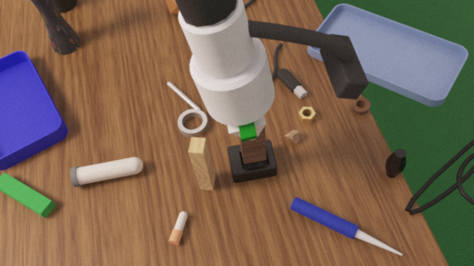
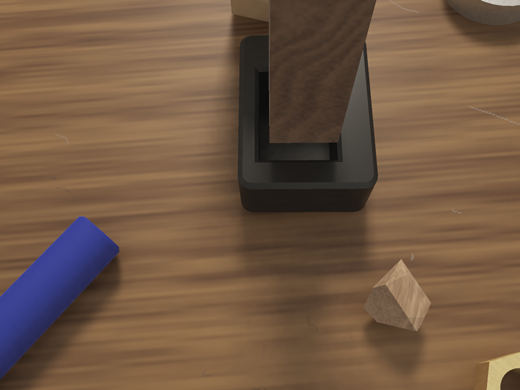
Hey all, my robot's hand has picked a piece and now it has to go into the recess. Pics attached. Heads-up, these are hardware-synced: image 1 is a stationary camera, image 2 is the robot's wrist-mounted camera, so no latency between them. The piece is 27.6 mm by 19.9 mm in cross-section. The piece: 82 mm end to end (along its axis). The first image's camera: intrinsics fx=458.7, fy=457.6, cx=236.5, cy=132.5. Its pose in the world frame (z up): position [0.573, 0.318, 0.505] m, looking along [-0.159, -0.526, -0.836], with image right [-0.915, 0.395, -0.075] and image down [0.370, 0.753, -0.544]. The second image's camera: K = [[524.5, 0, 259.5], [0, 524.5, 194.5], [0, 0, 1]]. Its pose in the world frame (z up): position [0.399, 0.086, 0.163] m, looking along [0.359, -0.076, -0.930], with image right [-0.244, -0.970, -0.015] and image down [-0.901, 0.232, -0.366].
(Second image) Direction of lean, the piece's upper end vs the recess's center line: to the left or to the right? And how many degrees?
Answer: 0 deg
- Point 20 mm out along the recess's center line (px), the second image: (300, 74)
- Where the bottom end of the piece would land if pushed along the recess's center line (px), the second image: (301, 110)
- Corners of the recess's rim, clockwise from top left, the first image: (240, 151), (265, 147), (269, 164), (243, 168)
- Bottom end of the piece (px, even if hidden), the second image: (302, 103)
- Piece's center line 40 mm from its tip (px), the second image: (312, 11)

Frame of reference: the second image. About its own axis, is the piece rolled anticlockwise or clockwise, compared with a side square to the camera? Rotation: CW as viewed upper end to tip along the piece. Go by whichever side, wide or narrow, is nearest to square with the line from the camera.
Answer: Anticlockwise
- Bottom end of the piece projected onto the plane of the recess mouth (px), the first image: (253, 157)
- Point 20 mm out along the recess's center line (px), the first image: (253, 149)
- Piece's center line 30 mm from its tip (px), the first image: (252, 142)
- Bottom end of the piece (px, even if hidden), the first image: (253, 155)
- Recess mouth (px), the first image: (254, 157)
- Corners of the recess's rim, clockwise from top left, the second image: (258, 69), (333, 69), (338, 158), (258, 158)
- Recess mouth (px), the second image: (297, 112)
